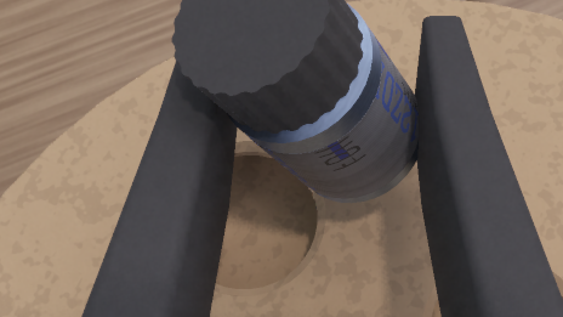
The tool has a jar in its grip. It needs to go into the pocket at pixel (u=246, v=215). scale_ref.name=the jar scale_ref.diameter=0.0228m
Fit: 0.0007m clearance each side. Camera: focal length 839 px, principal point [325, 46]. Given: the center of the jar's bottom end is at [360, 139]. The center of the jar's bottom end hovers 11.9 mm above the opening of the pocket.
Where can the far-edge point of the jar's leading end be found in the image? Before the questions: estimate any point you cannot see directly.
[356, 88]
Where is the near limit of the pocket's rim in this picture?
[249, 287]
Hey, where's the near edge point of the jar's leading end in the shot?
[365, 193]
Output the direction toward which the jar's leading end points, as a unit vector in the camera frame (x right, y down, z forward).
[0.37, 0.46, 0.81]
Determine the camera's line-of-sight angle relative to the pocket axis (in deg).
18
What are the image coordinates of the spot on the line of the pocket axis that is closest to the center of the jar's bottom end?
[240, 192]
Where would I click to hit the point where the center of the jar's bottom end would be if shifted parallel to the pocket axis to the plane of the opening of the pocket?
[358, 164]
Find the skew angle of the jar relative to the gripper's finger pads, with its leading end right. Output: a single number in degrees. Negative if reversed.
22
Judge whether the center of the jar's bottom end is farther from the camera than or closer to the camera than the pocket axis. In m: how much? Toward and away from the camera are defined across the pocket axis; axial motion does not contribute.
0.0075 m farther
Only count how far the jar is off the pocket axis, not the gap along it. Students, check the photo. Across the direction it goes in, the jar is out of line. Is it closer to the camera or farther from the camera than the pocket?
Farther
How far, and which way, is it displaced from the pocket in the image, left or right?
20.0 mm right
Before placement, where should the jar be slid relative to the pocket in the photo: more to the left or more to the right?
It should be slid more to the left.
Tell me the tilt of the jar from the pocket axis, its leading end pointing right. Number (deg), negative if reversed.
21
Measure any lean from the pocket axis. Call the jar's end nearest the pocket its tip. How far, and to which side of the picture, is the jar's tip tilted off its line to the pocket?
21° to the right
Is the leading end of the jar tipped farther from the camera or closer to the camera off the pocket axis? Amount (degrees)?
3° closer
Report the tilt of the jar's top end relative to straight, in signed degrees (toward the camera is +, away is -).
-3°
